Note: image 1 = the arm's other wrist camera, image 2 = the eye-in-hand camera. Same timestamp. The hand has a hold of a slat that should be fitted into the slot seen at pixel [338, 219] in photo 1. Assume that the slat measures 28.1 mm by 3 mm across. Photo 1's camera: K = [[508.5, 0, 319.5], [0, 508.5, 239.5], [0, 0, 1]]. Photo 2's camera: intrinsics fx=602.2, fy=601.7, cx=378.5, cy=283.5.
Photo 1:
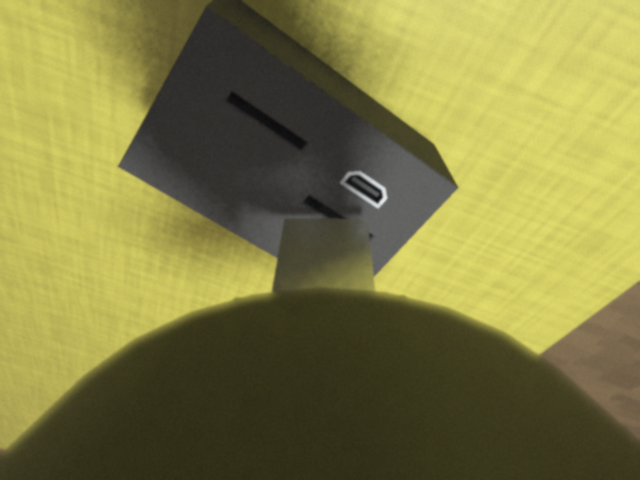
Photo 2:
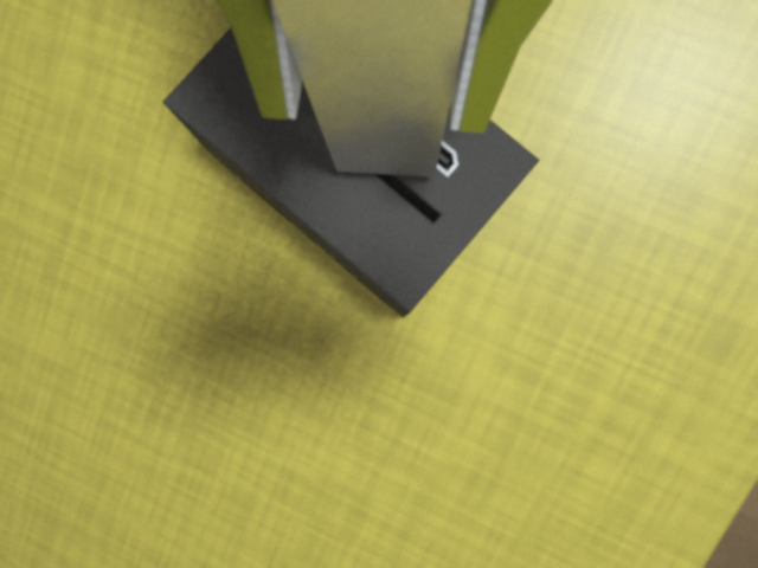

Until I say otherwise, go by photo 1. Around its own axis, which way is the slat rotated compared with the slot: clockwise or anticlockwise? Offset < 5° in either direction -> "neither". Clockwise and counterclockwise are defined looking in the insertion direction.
anticlockwise
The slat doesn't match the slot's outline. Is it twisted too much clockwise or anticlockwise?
anticlockwise
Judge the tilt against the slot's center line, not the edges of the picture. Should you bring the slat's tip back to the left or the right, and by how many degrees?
The left, 2°
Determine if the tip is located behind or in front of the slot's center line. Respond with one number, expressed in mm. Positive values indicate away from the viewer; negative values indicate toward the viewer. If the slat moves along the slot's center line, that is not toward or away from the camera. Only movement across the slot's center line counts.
-3.6
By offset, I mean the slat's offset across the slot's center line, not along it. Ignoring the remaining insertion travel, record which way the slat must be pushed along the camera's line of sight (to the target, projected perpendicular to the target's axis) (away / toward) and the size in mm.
Away, 3.6 mm
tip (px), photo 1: (325, 222)
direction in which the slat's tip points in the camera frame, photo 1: [0.03, -0.52, 0.85]
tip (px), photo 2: (386, 169)
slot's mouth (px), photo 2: (400, 188)
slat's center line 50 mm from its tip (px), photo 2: (380, 99)
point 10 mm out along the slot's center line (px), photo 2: (402, 179)
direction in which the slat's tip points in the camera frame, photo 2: [0.04, 0.09, 0.99]
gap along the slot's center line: 7.5 mm
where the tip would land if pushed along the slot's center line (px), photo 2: (385, 175)
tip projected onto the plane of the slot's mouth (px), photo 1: (325, 211)
